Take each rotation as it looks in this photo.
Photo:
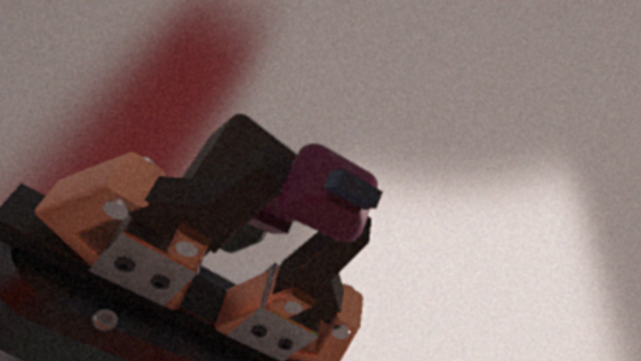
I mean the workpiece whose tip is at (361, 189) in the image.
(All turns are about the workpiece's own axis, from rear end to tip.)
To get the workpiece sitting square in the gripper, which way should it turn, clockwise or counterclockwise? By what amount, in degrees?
clockwise, 9 degrees
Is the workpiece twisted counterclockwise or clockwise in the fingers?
counterclockwise
